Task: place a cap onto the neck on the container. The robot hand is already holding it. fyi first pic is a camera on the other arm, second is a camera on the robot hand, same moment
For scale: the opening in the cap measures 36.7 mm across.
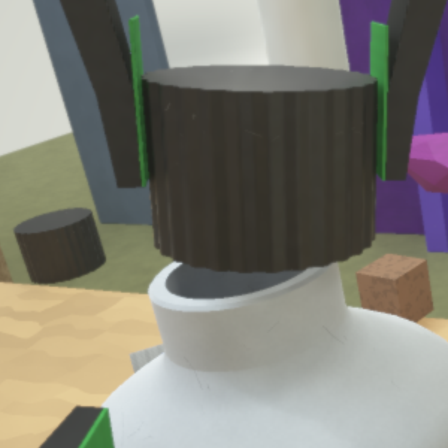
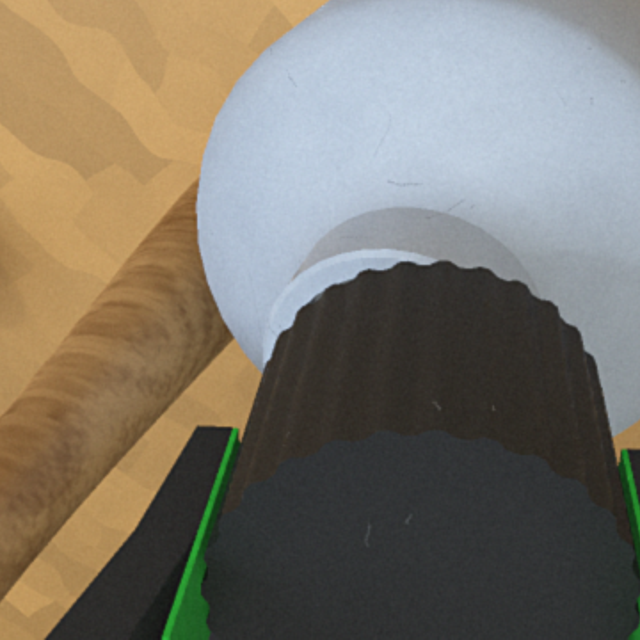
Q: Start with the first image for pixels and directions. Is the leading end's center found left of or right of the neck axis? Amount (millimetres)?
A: 6 mm right

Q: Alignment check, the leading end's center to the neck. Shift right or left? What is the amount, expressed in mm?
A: 6 mm left

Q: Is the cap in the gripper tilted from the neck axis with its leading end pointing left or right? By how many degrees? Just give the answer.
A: 10.1° left

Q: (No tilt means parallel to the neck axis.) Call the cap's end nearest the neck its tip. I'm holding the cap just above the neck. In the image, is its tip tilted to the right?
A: No
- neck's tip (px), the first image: x=242, y=265
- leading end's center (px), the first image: x=267, y=235
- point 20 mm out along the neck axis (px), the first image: x=219, y=166
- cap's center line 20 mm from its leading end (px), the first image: x=264, y=132
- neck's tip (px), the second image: x=395, y=377
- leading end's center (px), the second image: x=431, y=409
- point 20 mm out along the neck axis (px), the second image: x=351, y=482
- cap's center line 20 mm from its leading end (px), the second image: x=425, y=528
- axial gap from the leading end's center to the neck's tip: 5 mm
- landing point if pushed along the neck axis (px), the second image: x=439, y=386
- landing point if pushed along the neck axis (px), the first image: x=272, y=259
